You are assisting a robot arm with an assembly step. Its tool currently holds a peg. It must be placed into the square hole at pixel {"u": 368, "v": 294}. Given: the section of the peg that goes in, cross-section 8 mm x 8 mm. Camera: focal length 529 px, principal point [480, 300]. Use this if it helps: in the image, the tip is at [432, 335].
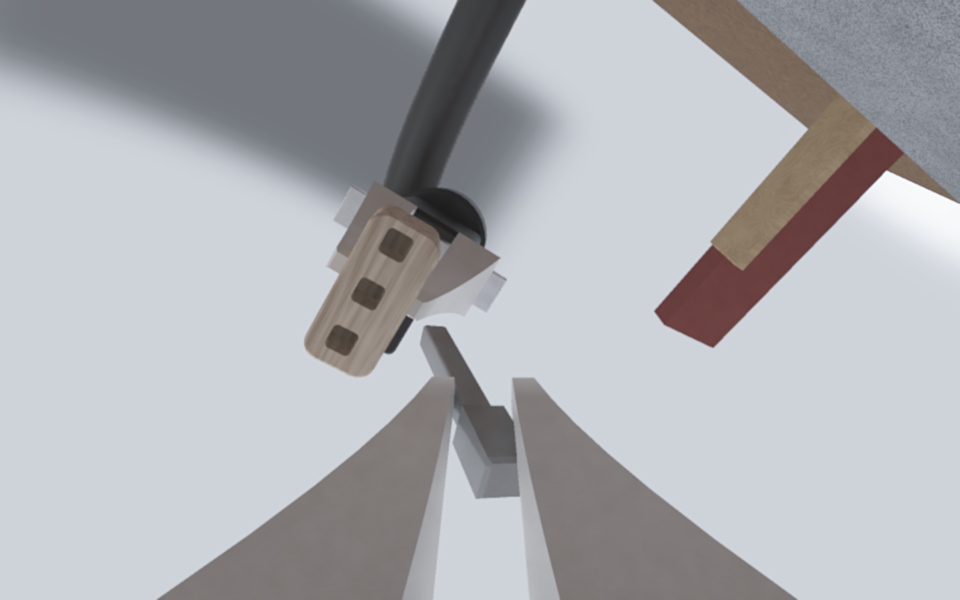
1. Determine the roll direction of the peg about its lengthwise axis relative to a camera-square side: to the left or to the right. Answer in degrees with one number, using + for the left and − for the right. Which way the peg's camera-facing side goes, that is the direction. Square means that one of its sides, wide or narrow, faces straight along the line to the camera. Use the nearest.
-35.4
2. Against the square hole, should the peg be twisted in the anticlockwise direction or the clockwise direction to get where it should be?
clockwise
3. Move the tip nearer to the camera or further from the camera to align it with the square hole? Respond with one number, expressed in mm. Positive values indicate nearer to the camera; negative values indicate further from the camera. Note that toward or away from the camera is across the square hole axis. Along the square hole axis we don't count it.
9.2
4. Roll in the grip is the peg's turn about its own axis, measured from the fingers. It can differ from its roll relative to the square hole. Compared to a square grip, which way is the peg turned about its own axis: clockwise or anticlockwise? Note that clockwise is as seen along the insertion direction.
clockwise
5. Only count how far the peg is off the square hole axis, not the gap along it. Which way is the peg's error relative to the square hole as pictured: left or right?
Right
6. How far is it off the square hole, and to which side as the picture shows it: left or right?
22.9 mm to the right
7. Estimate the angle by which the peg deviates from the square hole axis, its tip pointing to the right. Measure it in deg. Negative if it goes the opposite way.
-14.9
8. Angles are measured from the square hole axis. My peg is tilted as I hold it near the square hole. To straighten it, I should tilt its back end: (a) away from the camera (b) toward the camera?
b
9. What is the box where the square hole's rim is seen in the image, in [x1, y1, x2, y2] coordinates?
[349, 275, 387, 312]
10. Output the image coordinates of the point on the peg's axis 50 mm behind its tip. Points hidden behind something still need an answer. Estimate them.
[480, 428]
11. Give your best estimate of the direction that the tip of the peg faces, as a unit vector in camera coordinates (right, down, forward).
[-0.31, -0.40, 0.86]
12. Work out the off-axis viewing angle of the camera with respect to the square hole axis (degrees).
17.1°
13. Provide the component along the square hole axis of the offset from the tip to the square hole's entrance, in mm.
2.0 mm
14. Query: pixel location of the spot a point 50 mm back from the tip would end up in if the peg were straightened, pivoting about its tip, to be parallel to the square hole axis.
[432, 408]
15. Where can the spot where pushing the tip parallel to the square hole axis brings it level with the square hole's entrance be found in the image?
[432, 333]
